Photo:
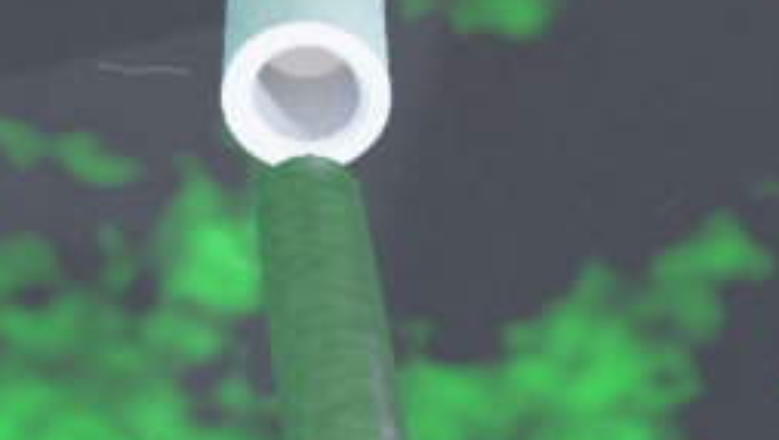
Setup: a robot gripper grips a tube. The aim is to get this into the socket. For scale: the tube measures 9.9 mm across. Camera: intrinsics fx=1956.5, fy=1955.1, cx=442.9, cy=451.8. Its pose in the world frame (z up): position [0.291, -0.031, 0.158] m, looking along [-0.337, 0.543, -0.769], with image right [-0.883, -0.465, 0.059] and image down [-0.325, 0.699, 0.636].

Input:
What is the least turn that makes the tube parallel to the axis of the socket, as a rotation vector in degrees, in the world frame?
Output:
[0, 5, 0]
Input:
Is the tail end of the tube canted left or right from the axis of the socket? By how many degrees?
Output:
Right, 5°
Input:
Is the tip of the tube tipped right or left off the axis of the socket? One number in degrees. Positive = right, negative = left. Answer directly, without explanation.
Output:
-5
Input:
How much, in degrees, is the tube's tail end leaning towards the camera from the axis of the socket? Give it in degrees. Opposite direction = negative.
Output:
-2
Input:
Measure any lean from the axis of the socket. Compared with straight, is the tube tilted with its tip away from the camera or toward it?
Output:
It's tilted with its tip toward the camera.
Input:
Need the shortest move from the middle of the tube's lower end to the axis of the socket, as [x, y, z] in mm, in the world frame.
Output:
[2.0, -4.2, 0.0]
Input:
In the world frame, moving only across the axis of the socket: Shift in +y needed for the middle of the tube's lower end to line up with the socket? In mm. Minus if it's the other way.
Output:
-4
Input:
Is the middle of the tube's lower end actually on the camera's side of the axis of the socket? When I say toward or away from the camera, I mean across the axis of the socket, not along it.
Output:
No
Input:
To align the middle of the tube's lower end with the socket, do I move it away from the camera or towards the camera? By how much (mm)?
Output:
Towards, 5 mm
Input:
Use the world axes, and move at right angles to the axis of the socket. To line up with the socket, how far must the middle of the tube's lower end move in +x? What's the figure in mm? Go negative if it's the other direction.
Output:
+2
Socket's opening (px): (306, 98)
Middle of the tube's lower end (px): (307, 200)
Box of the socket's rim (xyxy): [251, 49, 360, 145]
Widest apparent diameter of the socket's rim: 109 px
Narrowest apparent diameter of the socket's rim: 96 px
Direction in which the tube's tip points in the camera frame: [-0.14, -0.66, 0.73]
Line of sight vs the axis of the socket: 29°
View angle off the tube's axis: 35°
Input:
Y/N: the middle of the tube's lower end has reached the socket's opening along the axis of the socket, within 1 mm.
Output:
No
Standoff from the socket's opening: 10 mm
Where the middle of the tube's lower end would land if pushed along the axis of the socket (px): (306, 142)
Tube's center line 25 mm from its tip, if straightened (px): (308, 365)
